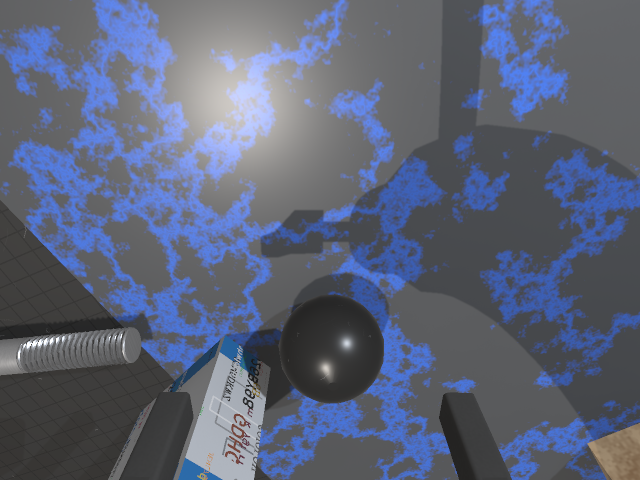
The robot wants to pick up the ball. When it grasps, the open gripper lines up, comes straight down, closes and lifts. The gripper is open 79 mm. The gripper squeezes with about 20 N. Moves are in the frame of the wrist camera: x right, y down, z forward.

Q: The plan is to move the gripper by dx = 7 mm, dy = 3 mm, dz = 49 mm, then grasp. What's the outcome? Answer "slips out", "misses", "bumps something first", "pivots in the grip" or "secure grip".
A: misses
